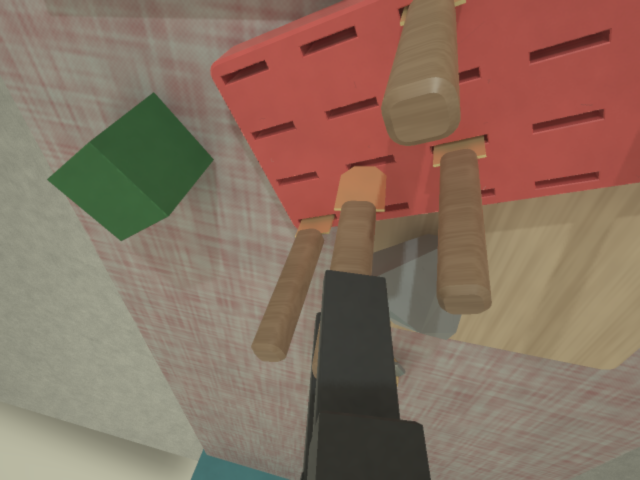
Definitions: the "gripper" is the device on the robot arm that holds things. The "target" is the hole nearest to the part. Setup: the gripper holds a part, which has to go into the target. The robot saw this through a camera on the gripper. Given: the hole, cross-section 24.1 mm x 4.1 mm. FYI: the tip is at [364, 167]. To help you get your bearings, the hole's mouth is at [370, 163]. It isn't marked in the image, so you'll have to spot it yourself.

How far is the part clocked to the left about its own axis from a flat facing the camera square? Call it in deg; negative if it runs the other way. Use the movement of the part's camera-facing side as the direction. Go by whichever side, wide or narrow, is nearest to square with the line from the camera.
7
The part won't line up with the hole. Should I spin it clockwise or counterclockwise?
Spin it 17° counterclockwise.
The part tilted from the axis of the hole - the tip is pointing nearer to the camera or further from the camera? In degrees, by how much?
further, 1°
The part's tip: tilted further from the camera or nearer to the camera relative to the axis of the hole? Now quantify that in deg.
further, 1°
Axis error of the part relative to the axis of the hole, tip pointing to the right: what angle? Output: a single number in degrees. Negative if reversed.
-4
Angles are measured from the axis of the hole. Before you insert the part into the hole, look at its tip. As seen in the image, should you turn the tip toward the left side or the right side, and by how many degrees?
The right side, 4 degrees
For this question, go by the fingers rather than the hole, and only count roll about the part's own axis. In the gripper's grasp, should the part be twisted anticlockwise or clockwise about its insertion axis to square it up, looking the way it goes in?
Clockwise
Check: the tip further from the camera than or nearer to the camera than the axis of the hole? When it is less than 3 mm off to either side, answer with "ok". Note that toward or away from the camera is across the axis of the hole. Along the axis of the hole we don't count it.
ok
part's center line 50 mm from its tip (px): [355, 237]
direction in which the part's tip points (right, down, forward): [0.16, -0.69, 0.71]
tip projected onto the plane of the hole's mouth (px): [366, 161]
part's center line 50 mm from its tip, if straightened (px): [345, 237]
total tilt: 5°
